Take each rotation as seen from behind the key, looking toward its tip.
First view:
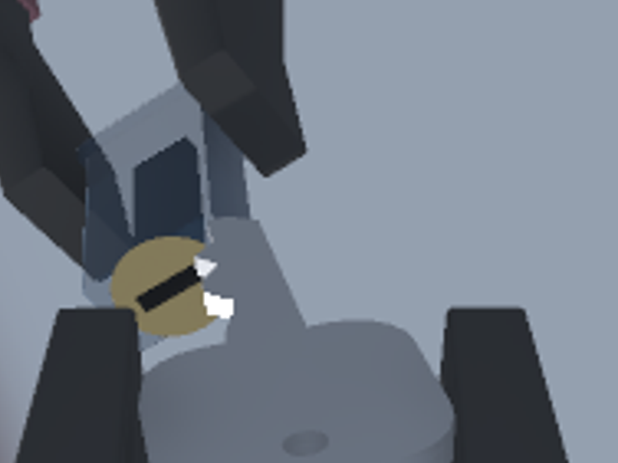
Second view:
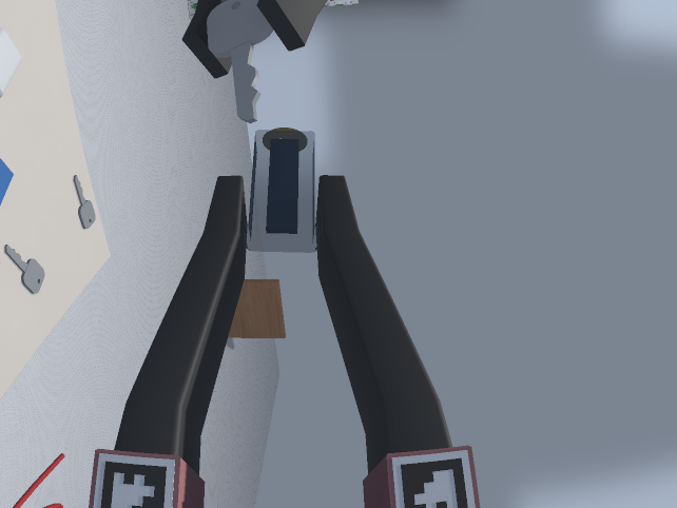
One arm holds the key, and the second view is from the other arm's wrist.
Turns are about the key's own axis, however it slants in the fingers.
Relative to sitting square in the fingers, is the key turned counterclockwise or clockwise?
Counterclockwise

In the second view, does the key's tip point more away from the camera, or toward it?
Toward
